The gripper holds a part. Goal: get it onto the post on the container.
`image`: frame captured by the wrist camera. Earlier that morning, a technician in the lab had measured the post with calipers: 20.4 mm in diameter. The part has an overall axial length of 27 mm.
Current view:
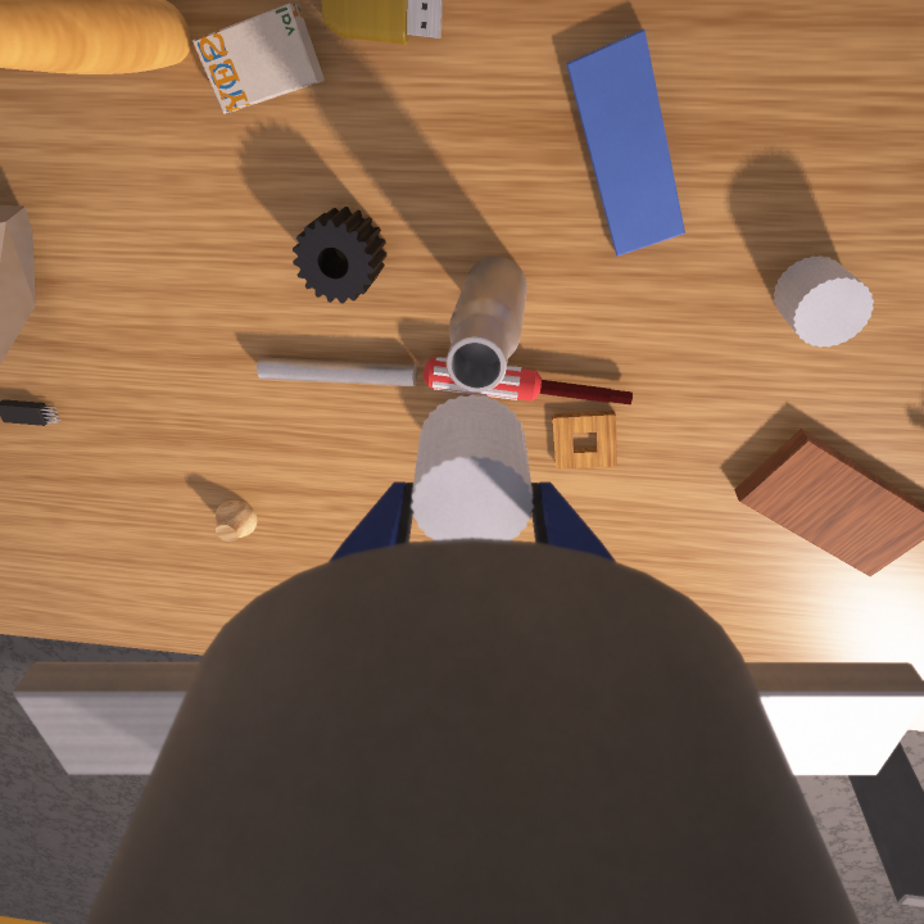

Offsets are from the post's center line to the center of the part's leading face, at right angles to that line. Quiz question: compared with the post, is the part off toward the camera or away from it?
Toward it
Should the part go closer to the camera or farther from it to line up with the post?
Farther
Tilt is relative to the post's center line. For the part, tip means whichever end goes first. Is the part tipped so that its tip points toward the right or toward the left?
Its tip points toward the left.
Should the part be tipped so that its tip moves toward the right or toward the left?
Its tip should move toward the right.
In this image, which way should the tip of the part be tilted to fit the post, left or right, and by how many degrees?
Right, 7 degrees
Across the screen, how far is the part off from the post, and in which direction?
4.1 mm to the right
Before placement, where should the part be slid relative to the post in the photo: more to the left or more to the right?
It should be slid more to the left.
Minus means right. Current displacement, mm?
-4.1 mm
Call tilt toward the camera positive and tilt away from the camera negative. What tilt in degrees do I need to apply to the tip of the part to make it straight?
+2°
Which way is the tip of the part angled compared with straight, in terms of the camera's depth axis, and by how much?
Away from the camera, 2°
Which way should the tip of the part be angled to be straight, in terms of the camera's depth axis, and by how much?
Toward the camera, 2°
